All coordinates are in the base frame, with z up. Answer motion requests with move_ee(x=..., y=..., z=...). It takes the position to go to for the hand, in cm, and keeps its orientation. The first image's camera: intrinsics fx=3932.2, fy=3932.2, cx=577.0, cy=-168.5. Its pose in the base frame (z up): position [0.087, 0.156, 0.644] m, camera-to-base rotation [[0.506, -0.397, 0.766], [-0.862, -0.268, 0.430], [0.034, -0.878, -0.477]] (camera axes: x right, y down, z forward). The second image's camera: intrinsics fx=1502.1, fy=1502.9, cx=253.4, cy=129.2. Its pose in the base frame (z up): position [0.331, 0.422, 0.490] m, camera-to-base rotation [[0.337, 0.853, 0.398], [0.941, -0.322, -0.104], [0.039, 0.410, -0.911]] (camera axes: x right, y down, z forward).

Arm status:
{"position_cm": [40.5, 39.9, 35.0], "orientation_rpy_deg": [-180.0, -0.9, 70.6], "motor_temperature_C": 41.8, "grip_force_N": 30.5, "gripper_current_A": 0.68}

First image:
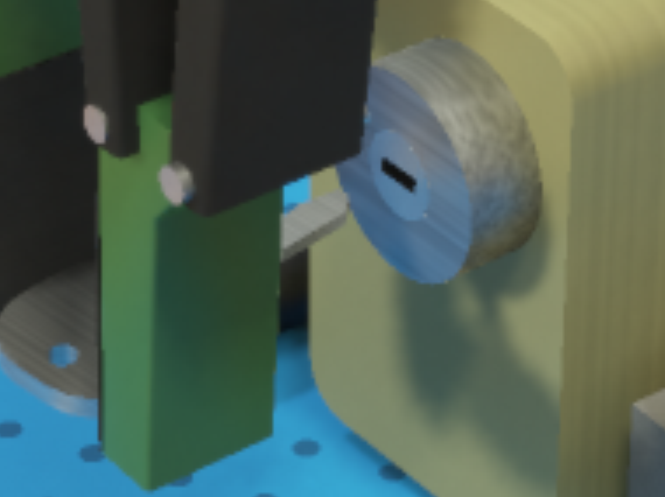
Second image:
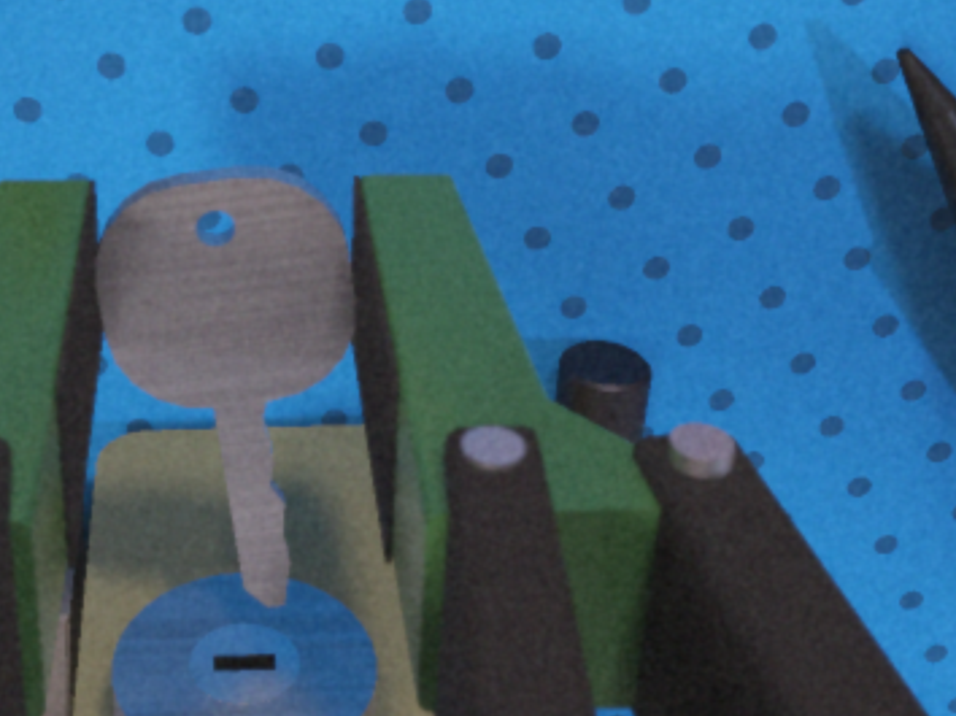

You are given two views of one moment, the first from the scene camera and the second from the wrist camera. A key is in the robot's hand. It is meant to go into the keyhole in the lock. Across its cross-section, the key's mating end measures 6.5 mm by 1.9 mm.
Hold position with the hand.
move_ee(x=40.5, y=39.9, z=35.0)
